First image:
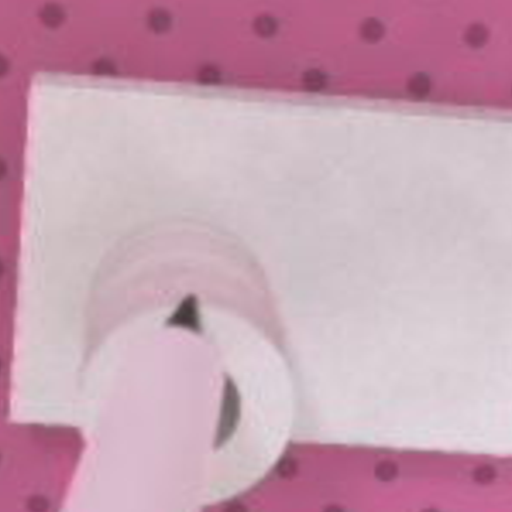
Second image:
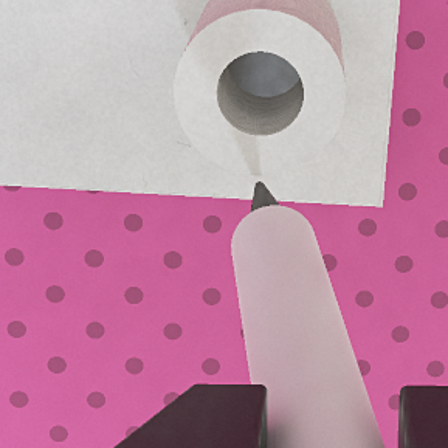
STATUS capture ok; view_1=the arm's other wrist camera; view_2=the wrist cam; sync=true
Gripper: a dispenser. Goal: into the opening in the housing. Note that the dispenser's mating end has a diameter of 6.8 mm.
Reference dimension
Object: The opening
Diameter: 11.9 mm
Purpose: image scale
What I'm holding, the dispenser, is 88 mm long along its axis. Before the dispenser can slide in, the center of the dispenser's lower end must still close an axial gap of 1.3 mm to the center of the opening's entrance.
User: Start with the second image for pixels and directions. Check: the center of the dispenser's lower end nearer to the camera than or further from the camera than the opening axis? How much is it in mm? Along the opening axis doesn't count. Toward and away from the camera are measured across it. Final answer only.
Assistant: further, 13 mm
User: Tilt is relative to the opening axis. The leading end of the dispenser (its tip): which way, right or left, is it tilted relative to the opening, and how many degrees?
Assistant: Left, 6°
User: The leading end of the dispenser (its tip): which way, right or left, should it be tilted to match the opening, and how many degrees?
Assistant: Right, 6°
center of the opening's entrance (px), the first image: (186, 408)
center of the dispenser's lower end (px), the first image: (190, 300)
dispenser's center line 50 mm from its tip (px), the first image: (136, 497)
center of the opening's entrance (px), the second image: (260, 94)
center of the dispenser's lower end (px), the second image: (259, 186)
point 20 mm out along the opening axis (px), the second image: (254, 132)
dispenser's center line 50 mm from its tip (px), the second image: (295, 336)
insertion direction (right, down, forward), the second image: [-0.09, -0.26, 0.96]
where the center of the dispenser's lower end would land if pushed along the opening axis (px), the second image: (260, 183)
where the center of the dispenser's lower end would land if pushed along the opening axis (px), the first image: (190, 296)
